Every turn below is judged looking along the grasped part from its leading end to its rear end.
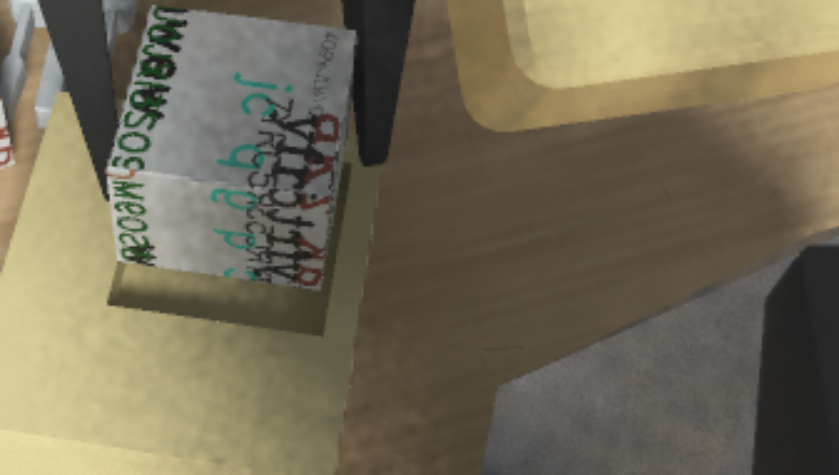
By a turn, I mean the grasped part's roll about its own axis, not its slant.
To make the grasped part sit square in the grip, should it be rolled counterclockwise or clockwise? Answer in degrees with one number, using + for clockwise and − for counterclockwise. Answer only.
19
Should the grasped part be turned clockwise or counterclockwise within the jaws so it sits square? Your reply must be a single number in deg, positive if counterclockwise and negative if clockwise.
-19
